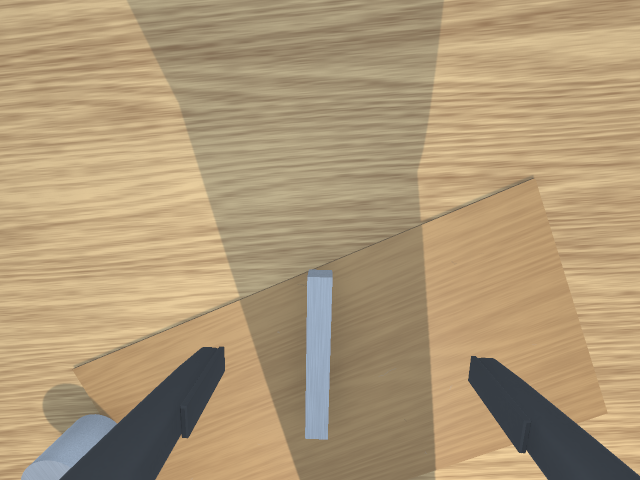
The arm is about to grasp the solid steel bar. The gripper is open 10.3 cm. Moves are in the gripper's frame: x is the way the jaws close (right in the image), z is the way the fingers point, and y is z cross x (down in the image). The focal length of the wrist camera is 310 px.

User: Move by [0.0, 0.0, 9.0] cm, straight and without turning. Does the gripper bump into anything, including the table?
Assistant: No.

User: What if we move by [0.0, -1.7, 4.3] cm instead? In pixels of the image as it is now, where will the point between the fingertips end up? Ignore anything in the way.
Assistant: [342, 290]

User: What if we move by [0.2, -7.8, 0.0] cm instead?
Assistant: [360, 174]
